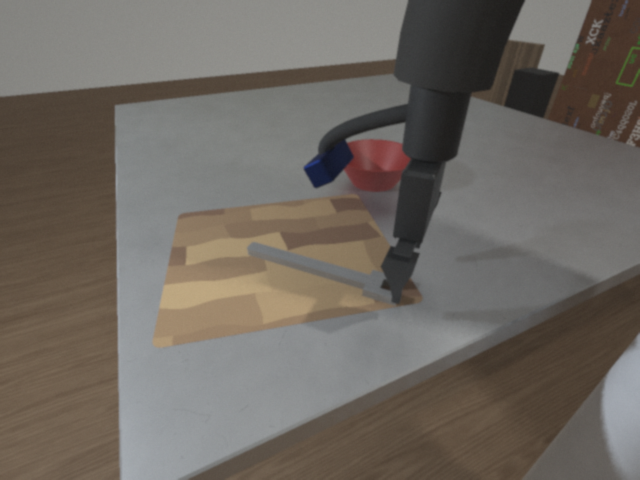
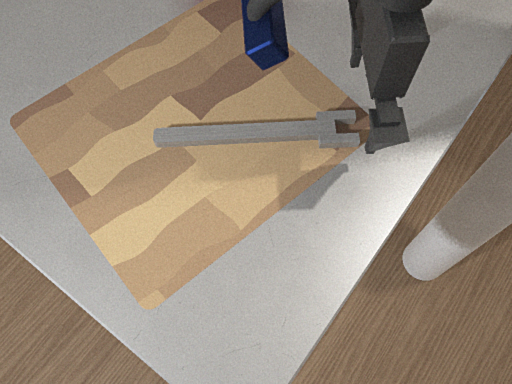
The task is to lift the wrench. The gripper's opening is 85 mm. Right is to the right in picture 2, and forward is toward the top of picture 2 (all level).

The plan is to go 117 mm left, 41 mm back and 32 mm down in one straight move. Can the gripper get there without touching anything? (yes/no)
no
